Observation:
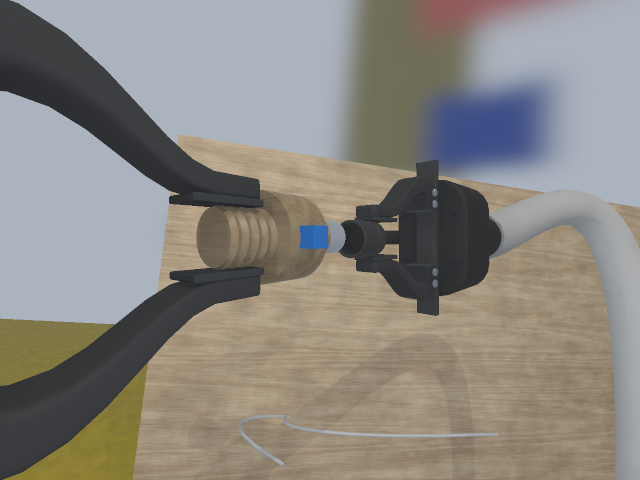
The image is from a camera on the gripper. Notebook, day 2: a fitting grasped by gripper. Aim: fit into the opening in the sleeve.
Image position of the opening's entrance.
[349, 238]
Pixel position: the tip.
[332, 236]
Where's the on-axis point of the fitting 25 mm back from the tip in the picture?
[296, 237]
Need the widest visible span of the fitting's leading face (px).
31
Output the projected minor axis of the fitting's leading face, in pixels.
25
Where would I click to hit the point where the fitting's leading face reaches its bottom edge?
[332, 252]
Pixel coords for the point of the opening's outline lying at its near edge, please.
[364, 238]
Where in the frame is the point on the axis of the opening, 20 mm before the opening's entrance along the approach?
[326, 239]
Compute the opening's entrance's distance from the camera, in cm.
16.0 cm
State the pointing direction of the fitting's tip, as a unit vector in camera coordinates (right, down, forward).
[0.63, 0.00, 0.78]
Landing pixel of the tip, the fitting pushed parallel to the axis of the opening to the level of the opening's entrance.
[352, 236]
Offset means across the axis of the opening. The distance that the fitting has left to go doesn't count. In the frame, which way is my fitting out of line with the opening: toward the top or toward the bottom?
top
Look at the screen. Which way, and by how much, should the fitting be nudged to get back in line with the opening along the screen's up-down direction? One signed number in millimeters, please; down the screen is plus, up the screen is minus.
+1 mm
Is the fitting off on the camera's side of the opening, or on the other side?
the camera's side
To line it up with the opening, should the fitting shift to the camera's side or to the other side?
the other side
